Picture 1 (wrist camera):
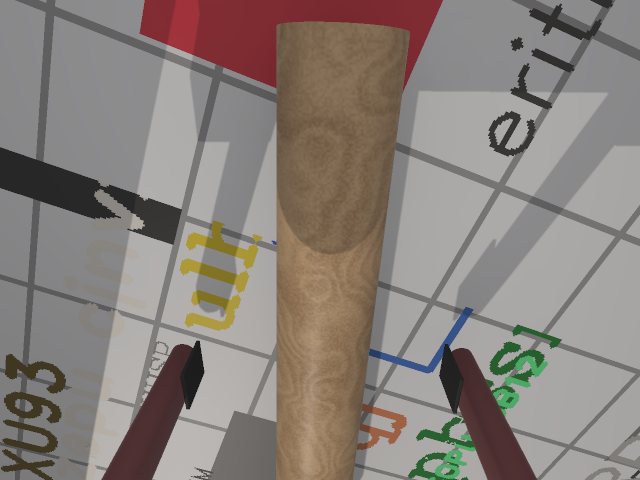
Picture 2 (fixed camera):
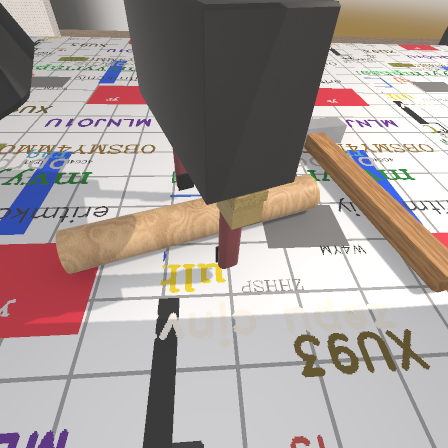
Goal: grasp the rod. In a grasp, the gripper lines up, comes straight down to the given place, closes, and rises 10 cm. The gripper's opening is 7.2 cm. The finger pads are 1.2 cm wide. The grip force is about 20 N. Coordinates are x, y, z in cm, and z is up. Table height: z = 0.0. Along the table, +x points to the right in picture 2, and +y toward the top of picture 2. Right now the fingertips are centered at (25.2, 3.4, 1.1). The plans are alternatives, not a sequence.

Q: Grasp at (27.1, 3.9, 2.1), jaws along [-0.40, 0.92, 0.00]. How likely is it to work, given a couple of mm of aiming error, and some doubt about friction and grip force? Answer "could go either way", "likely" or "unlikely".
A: could go either way

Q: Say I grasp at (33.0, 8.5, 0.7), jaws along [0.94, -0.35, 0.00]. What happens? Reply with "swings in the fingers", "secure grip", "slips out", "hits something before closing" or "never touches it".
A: hits something before closing

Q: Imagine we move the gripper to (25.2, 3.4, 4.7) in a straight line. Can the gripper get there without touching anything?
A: Yes

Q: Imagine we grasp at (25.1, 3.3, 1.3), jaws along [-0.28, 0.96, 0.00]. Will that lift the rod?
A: Yes.

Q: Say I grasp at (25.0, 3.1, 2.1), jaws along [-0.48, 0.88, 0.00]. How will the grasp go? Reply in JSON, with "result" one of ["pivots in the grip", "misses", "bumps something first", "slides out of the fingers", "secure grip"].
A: {"result": "slides out of the fingers"}

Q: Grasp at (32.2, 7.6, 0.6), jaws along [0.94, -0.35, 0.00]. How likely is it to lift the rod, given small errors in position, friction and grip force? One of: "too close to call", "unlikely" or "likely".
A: unlikely

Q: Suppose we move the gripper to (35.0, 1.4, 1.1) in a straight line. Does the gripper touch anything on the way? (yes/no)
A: yes

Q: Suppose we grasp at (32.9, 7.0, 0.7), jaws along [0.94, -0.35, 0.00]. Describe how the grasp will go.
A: A finger catches its edge, and pushes it aside.

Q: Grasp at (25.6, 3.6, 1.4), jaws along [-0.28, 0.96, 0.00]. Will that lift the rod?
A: Yes

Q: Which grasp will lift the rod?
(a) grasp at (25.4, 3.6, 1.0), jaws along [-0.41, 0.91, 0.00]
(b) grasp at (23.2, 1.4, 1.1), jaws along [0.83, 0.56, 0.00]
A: (a)

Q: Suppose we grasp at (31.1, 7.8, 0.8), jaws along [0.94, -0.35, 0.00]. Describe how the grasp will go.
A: A finger catches its edge, and pushes it aside.

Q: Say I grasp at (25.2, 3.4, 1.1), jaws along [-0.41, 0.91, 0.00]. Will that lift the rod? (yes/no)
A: yes

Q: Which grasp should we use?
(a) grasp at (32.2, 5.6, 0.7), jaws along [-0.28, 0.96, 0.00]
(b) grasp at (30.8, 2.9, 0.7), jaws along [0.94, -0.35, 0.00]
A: (a)
